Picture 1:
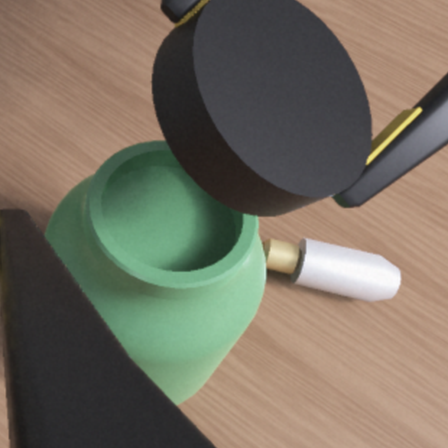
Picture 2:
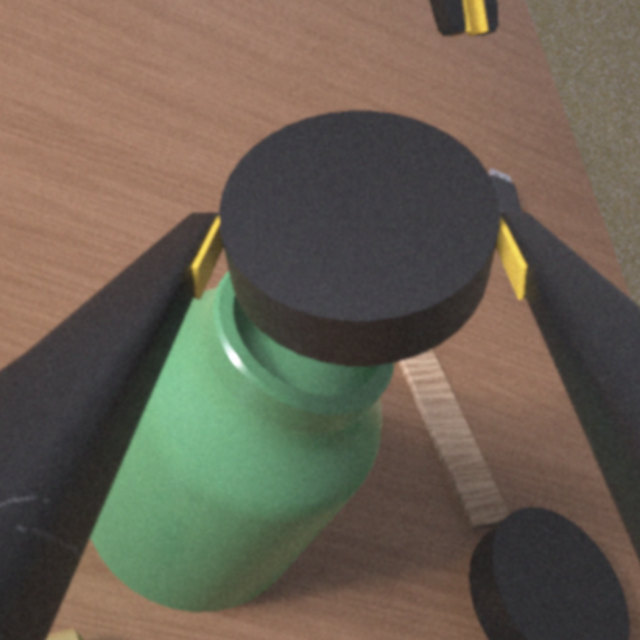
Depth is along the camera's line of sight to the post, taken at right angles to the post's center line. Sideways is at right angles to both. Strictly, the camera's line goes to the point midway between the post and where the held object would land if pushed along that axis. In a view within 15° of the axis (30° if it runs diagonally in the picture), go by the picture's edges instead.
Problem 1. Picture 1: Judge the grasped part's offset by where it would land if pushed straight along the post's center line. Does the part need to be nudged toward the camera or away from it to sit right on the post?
Toward it
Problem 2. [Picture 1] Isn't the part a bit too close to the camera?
No
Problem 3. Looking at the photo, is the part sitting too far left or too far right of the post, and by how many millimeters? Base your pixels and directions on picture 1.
Too far right, 7 mm
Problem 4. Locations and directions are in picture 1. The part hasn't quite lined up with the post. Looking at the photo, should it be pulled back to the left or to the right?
It should be pulled back to the left.
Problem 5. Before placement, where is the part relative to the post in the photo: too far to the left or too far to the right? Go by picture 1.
It's too far to the right.
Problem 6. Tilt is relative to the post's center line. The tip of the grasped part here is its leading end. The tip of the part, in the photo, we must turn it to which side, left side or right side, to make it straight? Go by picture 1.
right
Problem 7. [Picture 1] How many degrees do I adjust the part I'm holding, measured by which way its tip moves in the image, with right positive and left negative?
27°
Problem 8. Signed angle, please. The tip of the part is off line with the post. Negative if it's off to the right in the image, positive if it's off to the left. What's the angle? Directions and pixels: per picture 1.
27°
